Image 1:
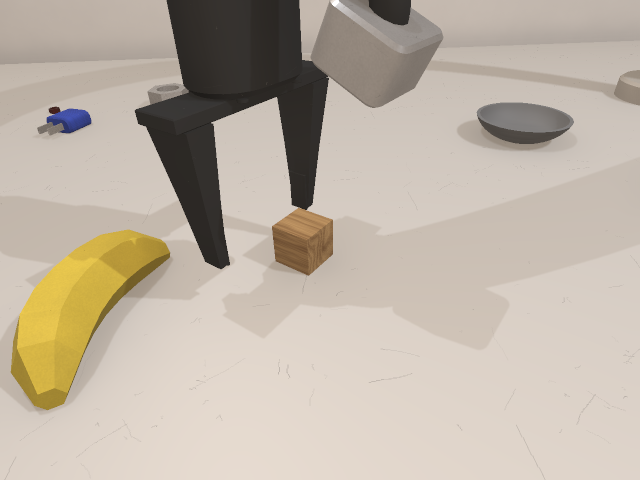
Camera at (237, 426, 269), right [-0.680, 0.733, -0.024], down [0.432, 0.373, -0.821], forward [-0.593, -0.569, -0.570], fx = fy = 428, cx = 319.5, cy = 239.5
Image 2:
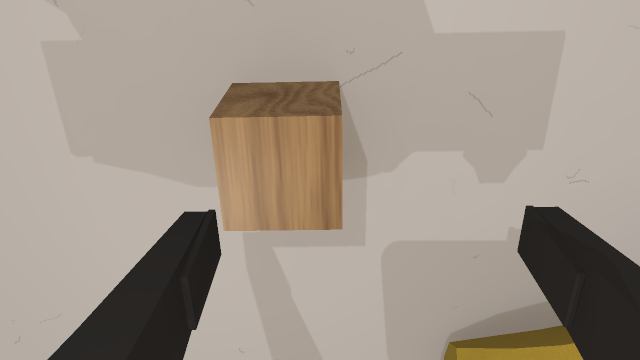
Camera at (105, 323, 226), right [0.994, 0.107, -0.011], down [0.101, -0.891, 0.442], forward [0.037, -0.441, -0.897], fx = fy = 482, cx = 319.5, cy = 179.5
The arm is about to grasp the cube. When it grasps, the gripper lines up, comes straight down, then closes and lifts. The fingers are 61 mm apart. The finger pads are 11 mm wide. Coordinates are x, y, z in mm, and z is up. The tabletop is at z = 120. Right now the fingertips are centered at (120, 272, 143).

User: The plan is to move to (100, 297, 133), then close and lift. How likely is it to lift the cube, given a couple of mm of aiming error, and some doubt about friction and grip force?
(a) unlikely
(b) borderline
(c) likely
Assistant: b
